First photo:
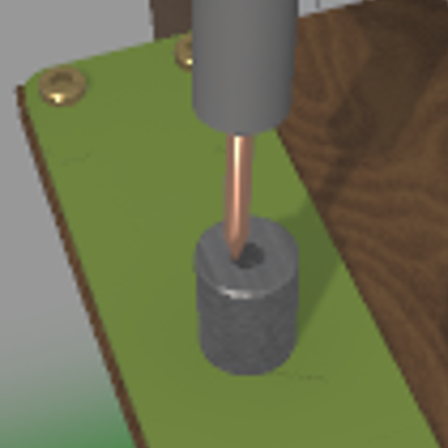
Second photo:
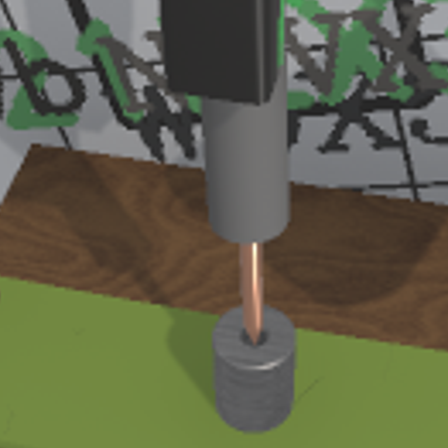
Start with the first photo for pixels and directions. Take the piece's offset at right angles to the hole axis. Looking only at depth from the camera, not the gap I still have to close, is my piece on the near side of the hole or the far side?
It's on the near side.

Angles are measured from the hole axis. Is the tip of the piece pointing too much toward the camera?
Yes

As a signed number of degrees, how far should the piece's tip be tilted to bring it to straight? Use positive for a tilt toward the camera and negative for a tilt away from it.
-4°

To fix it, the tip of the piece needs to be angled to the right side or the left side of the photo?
It needs to be angled to the right side.

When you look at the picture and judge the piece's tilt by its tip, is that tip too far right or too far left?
The tip is too far left.

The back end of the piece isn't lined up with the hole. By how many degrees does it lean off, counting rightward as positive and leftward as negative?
+2°

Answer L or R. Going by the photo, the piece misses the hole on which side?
L

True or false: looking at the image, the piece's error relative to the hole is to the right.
False
